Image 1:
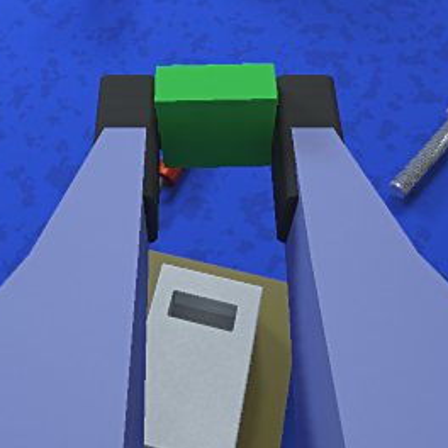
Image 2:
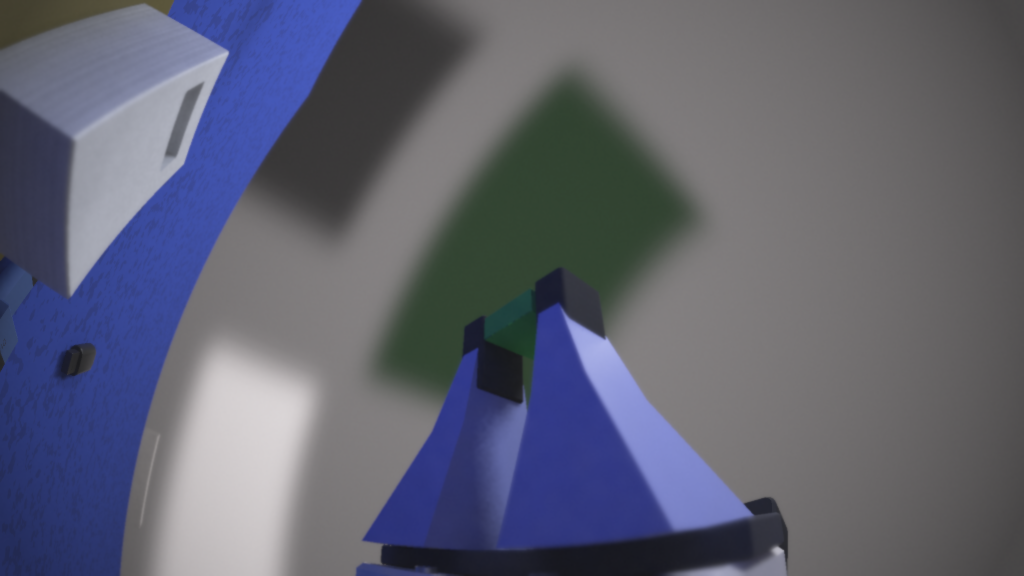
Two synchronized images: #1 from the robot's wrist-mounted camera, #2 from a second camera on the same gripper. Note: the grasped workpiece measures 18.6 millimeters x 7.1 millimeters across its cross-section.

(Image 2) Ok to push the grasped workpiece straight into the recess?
Not yet. Twist the grasped workpiece 14° clockwise, as seen from its rear end. Shift the grasped workpiece 1 mm toward the top of the picture and 1 mm nearer to the camera. Then slide it straight in.
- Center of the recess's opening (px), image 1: (202, 310)
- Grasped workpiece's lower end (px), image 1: (216, 150)
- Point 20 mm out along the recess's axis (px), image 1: (203, 285)
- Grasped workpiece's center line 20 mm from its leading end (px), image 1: (215, 82)
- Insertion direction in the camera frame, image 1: [0.00, 0.62, 0.79]
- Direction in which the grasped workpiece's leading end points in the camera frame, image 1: [0.04, 0.62, 0.78]
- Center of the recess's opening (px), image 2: (180, 126)
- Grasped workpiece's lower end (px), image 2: (506, 314)
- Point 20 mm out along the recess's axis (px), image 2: (256, 171)
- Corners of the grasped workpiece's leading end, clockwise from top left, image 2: (484, 318), (530, 287), (531, 310), (483, 340)
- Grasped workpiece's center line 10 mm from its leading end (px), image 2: (533, 328)
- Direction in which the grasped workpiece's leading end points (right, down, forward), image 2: [-0.75, -0.40, -0.53]
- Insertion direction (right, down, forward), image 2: [-0.72, -0.43, -0.54]
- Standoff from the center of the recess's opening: 89 mm
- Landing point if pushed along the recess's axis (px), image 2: (178, 131)
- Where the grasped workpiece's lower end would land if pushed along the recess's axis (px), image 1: (206, 311)
